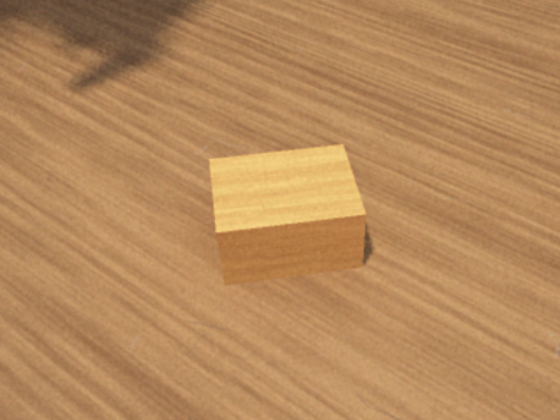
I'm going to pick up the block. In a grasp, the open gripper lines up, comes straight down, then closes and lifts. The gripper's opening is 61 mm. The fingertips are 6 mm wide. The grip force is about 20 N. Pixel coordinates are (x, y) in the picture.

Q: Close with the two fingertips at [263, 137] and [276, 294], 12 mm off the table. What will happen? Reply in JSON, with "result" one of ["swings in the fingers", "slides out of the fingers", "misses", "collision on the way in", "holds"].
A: {"result": "holds"}
